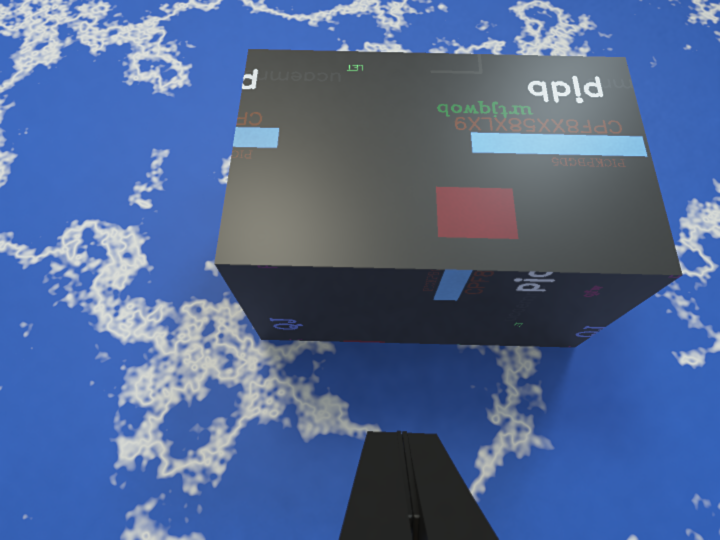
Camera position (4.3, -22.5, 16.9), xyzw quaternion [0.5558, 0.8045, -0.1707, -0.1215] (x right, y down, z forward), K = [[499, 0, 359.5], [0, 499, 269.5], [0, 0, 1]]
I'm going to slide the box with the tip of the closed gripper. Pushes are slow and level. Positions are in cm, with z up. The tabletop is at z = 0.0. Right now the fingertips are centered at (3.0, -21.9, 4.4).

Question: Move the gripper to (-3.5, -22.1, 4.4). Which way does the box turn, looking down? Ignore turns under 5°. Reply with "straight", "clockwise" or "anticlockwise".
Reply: anticlockwise

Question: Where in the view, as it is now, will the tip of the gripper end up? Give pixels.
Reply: (466, 218)

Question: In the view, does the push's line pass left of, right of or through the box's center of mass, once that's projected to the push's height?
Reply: Right of it
